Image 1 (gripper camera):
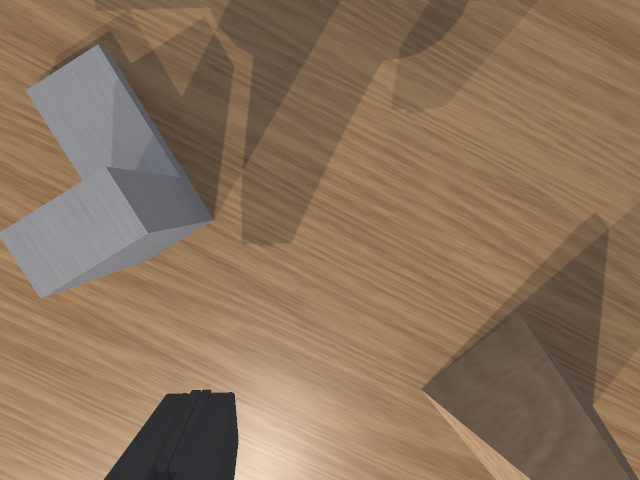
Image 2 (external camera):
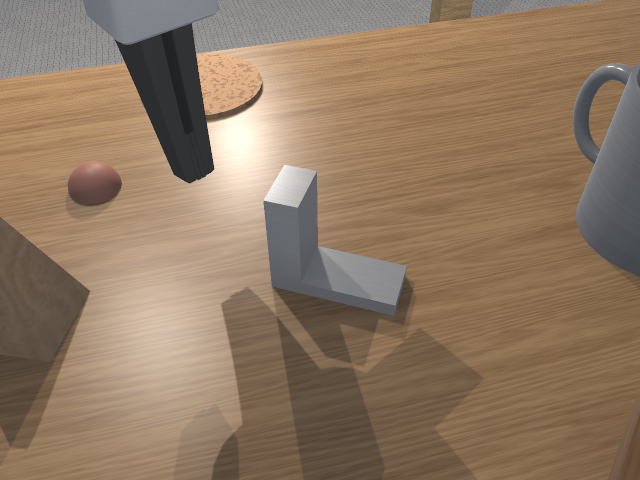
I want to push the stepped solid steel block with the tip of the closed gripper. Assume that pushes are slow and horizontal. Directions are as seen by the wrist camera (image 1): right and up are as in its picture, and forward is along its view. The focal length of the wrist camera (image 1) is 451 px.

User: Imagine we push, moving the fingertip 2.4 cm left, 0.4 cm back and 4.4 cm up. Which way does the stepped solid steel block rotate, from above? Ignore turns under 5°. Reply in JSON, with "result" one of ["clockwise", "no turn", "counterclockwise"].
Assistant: {"result": "no turn"}
